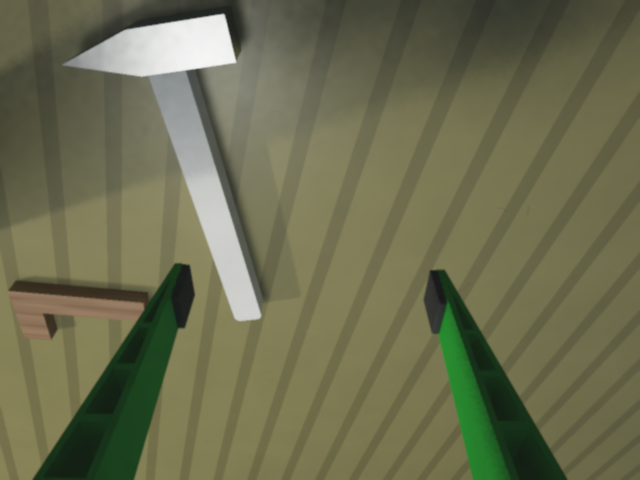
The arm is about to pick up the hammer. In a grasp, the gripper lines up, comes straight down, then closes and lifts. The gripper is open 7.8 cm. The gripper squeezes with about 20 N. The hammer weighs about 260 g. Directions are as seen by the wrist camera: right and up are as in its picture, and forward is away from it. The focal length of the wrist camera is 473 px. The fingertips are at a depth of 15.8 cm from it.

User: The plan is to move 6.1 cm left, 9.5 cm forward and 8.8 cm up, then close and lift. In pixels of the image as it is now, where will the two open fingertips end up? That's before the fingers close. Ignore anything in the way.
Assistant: (126, 100) and (272, 104)

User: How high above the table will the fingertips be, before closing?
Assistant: 0.6 cm

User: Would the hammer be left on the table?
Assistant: No.

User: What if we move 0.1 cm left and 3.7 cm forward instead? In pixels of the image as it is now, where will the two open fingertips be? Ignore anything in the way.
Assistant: (215, 272) and (404, 276)

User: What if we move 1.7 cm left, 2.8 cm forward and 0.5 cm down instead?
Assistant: (168, 285) and (367, 289)

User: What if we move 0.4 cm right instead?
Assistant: (203, 279) and (436, 284)
